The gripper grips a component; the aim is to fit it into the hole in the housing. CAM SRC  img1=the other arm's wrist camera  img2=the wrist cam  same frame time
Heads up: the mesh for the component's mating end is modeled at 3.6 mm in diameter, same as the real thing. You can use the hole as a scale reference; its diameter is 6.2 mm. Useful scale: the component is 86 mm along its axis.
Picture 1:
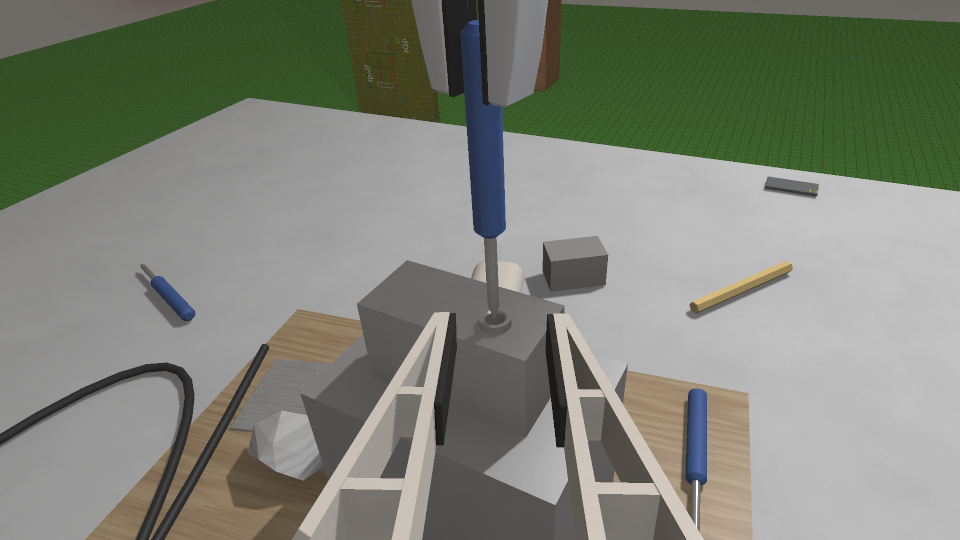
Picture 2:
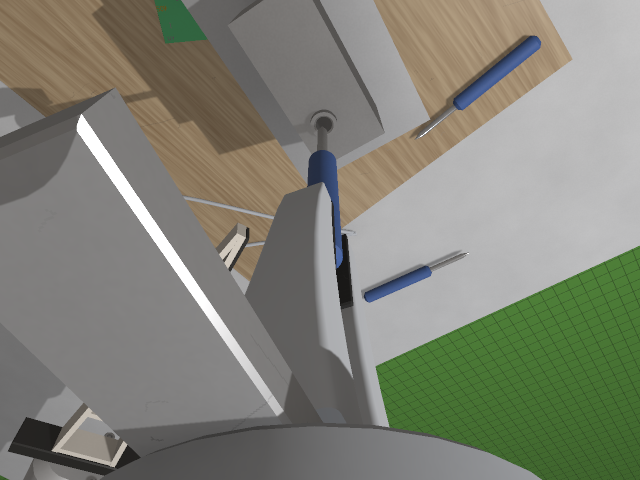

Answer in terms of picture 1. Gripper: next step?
It's lined up and straight, so push it straight in.
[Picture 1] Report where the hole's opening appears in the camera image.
(494, 317)
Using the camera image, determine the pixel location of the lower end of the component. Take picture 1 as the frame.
(494, 318)
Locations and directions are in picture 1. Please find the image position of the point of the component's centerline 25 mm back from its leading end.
(490, 250)
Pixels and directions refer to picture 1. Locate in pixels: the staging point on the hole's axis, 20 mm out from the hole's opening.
(492, 263)
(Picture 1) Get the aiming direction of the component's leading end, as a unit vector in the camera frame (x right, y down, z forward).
[0.04, 0.81, 0.58]
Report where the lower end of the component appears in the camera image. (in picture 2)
(322, 127)
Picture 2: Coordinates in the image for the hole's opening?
(323, 125)
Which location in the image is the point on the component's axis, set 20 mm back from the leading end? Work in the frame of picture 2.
(322, 147)
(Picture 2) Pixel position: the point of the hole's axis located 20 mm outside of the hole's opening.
(324, 146)
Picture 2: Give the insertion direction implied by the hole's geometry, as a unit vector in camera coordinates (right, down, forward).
[0.00, -0.56, 0.83]
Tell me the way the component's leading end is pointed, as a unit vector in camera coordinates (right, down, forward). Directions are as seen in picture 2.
[0.00, -0.56, 0.83]
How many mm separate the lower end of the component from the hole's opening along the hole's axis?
0 mm
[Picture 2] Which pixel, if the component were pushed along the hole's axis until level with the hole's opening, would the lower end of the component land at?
(322, 127)
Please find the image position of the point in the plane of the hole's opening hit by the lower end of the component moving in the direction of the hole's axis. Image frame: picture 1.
(494, 319)
